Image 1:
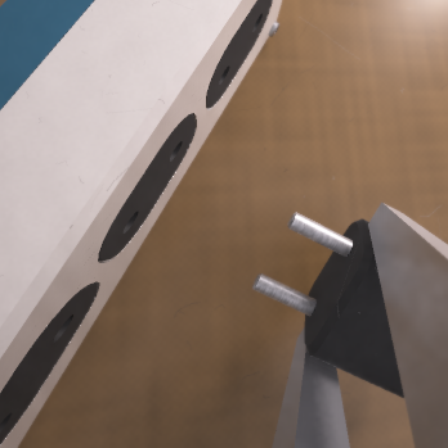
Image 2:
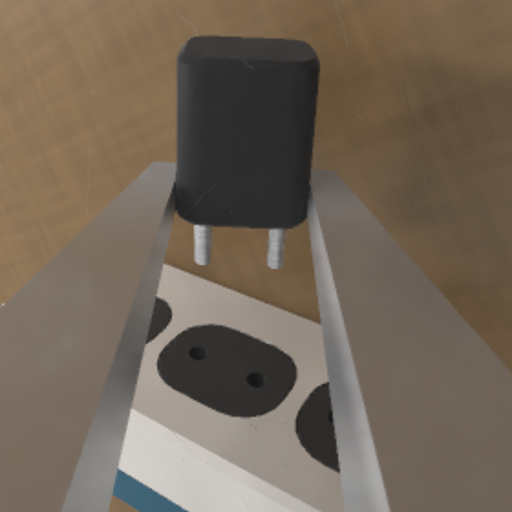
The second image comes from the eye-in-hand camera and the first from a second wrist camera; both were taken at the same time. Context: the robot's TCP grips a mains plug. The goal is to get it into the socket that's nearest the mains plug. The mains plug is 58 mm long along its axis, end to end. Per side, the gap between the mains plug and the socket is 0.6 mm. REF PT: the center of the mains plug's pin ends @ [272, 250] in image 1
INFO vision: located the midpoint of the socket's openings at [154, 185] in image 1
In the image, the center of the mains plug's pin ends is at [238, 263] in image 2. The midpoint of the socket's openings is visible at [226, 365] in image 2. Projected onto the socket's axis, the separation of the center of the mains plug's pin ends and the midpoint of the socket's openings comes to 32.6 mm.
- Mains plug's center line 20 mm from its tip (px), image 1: [341, 284]
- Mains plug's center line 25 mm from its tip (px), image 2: [242, 177]
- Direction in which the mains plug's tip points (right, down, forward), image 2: [-0.03, 0.94, 0.34]
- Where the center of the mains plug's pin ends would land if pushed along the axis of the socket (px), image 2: [234, 363]
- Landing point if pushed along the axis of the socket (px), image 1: [152, 191]
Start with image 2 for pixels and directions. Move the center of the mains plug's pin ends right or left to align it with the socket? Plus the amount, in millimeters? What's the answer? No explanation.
2.1 mm left
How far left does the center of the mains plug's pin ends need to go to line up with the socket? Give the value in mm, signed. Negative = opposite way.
2.1
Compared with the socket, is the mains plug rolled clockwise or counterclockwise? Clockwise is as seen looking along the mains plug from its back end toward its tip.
Counterclockwise
